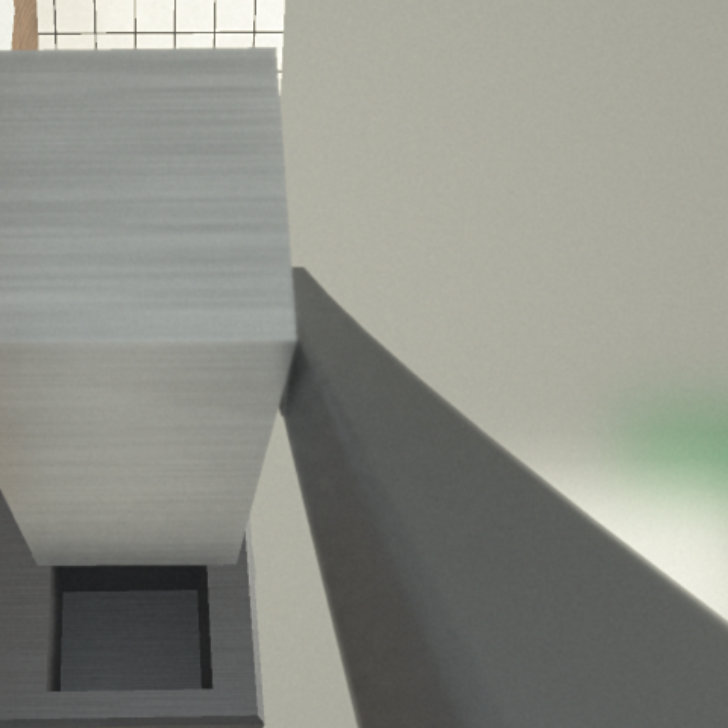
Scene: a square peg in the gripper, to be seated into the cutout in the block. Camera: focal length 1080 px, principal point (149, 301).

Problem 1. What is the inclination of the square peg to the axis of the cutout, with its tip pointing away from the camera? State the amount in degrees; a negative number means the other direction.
7.1
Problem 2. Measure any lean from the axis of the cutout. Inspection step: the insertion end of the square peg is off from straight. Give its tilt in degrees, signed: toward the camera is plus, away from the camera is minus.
-7.1°
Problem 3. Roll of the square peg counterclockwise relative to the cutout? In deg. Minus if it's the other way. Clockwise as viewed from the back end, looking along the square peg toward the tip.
-0.8
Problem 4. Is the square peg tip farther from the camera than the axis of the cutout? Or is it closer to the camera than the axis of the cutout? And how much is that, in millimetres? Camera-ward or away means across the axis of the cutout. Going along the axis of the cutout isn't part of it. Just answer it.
farther, 3.1 mm
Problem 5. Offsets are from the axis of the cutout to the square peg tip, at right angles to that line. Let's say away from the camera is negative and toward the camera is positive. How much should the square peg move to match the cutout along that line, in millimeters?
+3.1 mm
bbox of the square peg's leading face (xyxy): [37, 379, 236, 565]
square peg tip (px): (137, 469)
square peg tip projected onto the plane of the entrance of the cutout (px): (138, 596)
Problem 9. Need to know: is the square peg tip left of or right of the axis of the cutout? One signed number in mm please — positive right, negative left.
2.4
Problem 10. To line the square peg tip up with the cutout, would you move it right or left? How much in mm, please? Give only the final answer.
left, 2.4 mm
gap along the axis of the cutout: 81.2 mm
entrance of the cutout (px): (129, 607)
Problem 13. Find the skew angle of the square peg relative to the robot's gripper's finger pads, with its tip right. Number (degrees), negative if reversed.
1.2
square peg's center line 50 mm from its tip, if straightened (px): (136, 342)
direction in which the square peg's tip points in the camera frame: [0.01, 0.44, 0.90]
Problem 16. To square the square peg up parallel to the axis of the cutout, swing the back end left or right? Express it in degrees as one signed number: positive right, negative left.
1.3
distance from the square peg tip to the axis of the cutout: 3.9 mm
